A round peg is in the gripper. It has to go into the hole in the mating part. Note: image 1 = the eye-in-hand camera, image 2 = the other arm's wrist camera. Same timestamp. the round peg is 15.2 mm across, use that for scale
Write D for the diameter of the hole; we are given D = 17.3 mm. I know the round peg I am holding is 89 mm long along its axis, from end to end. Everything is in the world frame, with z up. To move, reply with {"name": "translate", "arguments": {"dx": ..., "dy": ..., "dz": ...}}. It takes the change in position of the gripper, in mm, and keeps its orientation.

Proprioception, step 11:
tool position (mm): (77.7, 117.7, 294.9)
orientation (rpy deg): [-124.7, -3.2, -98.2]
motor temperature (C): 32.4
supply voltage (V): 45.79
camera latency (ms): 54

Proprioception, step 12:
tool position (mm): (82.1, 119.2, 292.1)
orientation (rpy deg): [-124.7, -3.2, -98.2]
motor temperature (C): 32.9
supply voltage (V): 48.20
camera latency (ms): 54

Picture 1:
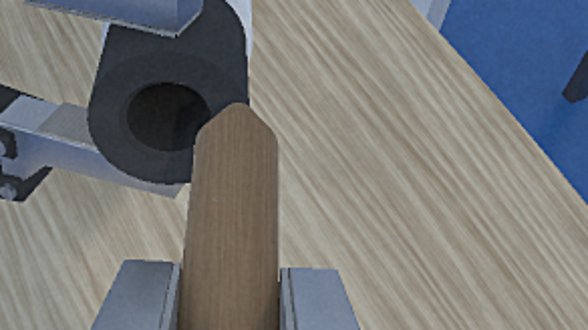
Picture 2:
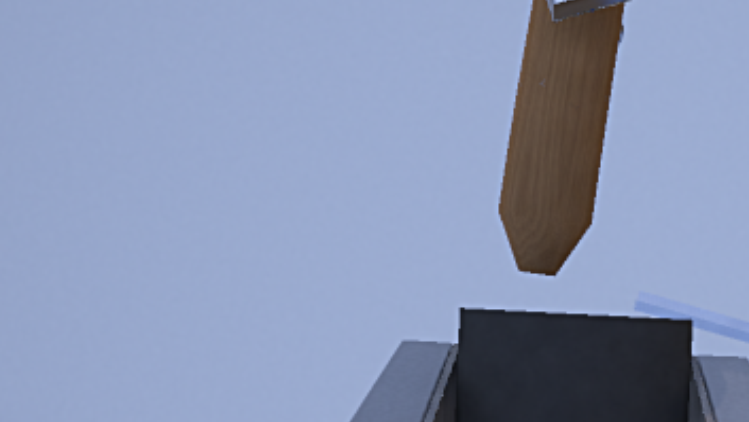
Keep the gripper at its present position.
{"name": "translate", "arguments": {"dx": 0.0, "dy": 0.0, "dz": 0.0}}
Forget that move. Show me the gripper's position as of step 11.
(77.7, 117.7, 294.9)
